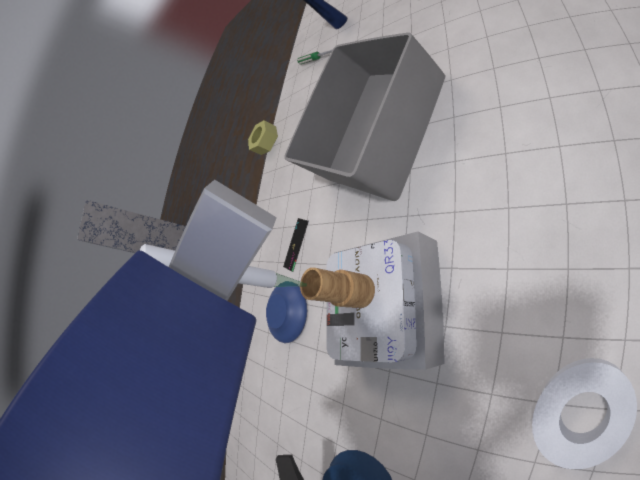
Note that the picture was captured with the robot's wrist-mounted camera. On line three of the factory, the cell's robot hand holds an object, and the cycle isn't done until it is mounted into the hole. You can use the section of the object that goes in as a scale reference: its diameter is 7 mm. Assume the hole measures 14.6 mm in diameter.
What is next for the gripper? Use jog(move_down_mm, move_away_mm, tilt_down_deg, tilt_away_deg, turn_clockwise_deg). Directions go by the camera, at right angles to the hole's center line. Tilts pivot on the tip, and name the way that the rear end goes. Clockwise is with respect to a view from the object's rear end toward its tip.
jog(-1.0, 1.1, 0, 0, 0)
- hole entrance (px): [310, 283]
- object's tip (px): [306, 284]
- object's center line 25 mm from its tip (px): [265, 278]
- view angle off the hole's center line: 48°
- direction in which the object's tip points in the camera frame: [0.70, 0.21, 0.68]
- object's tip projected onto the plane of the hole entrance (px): [312, 285]
